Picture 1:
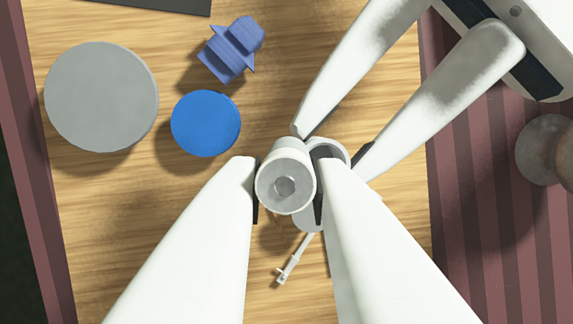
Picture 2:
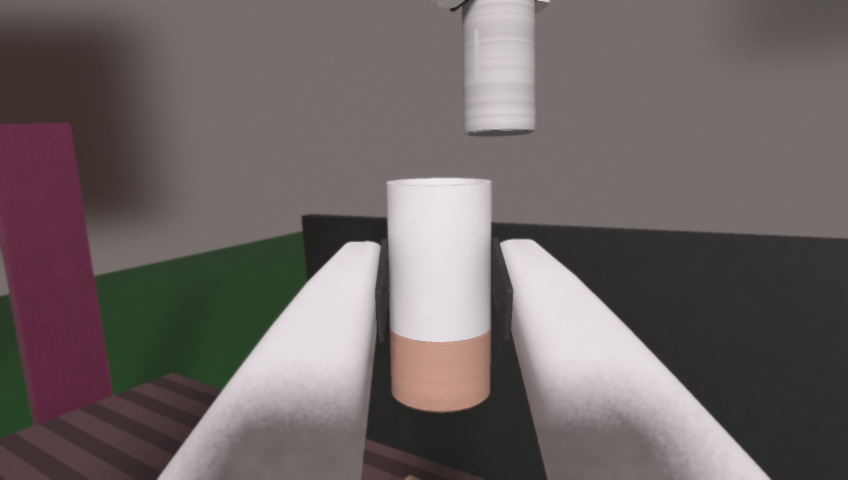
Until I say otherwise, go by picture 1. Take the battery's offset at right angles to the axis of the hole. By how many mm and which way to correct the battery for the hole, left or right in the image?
13.7 mm right
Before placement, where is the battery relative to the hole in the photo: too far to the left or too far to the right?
It's too far to the left.
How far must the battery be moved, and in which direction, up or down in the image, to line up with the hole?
3.8 mm down
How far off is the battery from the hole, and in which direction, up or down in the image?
3.8 mm up
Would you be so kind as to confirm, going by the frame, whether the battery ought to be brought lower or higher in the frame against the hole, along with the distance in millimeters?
Lower, 3.8 mm
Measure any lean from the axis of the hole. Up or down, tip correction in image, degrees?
Down 4°
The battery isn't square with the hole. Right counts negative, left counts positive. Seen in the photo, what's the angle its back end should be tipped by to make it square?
-3°
